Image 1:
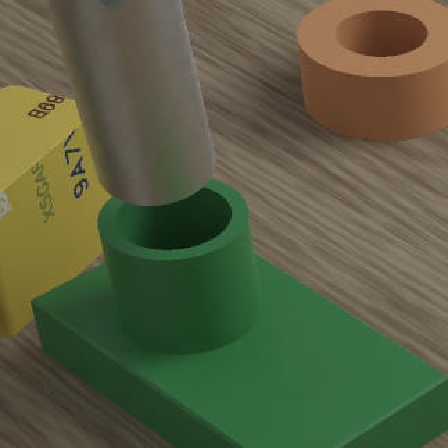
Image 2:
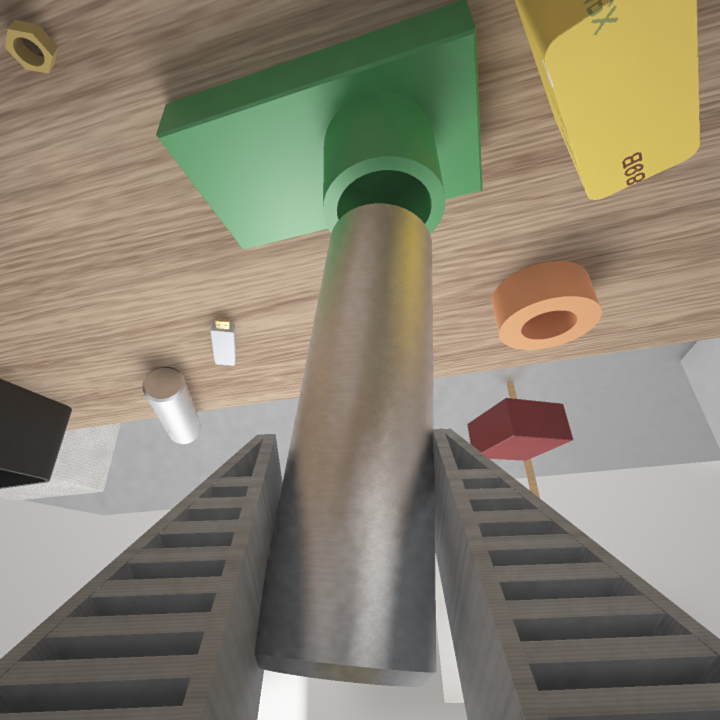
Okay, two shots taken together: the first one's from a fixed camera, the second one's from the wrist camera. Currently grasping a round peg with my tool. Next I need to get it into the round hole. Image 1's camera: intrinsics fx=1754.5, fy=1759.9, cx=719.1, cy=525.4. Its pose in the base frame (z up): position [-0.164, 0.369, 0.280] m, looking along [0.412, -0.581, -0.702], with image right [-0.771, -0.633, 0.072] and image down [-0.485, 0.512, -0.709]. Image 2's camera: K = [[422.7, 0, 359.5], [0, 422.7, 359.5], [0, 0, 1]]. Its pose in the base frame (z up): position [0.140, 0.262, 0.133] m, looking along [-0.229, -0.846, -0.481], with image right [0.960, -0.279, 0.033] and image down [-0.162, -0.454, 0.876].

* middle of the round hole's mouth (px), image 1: (173, 216)
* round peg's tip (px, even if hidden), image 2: (380, 243)
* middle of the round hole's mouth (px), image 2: (384, 211)
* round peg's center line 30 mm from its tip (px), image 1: (129, 59)
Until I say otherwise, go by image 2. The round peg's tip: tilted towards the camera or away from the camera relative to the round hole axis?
away
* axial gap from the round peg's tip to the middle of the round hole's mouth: 13.7 mm
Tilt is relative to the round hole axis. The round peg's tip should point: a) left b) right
a
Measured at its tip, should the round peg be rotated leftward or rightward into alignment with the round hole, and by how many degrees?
Leftward, 6°
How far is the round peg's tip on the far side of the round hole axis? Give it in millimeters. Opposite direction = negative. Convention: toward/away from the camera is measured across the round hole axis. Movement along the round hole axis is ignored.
-2.3
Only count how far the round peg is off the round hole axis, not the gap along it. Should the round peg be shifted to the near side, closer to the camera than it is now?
No
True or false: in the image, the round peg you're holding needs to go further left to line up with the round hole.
False
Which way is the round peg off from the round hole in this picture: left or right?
left
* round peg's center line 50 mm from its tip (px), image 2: (364, 426)
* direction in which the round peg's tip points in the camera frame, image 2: [0.09, -0.82, 0.56]
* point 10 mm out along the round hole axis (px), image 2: (386, 238)
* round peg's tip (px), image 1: (158, 170)
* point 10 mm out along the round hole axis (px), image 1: (167, 178)
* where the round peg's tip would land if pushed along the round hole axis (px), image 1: (167, 223)
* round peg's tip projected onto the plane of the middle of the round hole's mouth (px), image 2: (377, 205)
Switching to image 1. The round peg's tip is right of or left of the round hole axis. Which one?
left
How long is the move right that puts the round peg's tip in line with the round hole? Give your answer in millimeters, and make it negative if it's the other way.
1.6
